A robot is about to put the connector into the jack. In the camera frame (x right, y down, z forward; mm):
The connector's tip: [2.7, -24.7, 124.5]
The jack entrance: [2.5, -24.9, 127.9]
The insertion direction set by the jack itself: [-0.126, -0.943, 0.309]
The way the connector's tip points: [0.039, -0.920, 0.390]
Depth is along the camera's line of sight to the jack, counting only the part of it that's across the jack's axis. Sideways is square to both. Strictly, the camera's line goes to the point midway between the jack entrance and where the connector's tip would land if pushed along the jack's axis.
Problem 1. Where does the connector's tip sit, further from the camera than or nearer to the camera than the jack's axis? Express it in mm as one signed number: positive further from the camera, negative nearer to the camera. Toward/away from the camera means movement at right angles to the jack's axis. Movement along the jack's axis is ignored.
-3.1
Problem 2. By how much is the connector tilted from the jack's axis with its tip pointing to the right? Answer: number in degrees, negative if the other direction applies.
9
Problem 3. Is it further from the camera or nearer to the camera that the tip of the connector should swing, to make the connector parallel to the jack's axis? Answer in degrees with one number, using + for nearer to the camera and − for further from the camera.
6
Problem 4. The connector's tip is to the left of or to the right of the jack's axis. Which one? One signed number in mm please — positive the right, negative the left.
0.4
